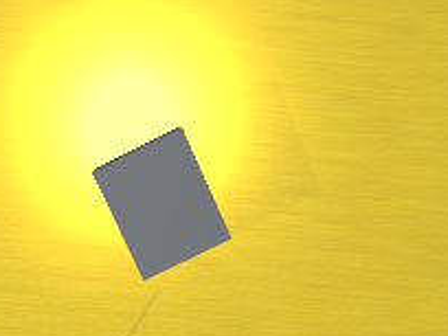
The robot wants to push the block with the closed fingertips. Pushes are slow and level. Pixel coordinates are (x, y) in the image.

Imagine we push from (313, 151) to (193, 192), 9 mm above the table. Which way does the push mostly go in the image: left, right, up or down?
left

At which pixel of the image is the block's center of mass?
(161, 203)

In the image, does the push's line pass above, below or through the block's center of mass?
Through it

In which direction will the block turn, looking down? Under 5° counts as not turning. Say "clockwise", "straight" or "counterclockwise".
straight
